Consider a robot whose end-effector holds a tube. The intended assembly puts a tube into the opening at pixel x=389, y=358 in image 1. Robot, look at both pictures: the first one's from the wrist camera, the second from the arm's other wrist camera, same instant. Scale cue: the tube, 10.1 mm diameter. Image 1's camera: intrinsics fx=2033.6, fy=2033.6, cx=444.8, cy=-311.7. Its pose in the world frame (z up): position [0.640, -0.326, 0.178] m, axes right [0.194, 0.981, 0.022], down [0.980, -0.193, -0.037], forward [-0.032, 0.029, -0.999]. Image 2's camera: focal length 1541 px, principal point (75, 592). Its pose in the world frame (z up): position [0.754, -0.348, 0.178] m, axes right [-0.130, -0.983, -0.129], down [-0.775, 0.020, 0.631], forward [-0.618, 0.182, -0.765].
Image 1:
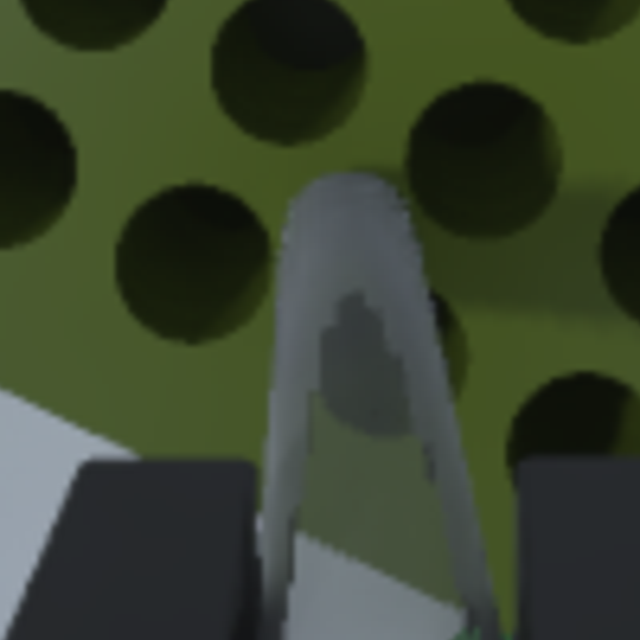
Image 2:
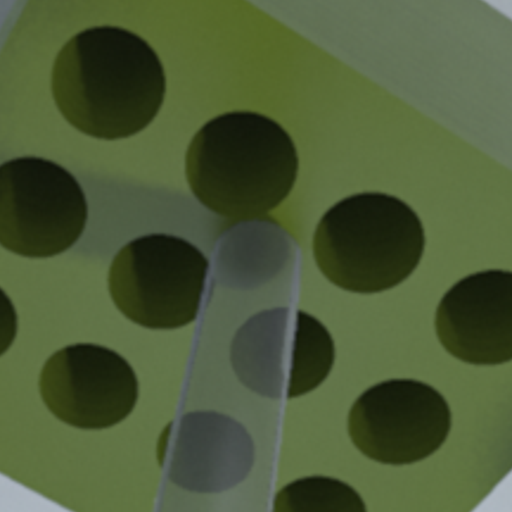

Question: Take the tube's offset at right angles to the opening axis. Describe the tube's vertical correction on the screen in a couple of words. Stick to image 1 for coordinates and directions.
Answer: Move it down
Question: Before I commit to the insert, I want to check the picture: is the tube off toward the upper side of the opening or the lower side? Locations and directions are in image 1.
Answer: It's off toward the upper side in the picture.
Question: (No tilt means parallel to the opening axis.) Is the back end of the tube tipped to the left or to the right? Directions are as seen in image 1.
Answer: right
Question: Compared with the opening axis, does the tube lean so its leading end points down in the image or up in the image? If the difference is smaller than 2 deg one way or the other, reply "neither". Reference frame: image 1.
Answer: neither
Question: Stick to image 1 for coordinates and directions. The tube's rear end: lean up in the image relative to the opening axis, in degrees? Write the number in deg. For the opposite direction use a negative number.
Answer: 0
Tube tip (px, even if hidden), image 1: (348, 235)
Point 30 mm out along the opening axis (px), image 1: (387, 500)
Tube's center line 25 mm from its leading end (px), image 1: (354, 327)
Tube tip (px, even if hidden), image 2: (257, 259)
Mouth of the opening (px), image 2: (241, 165)
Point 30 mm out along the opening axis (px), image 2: (225, 303)
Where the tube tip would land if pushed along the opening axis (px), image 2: (257, 251)
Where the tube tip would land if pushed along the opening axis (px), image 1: (348, 230)
